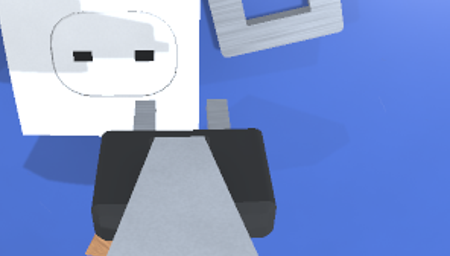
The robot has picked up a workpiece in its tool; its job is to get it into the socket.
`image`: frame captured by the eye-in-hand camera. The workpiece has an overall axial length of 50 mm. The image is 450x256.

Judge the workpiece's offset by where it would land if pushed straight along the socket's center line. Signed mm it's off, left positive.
-24 mm
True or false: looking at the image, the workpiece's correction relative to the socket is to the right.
False
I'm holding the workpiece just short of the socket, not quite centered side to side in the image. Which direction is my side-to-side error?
Rightward.
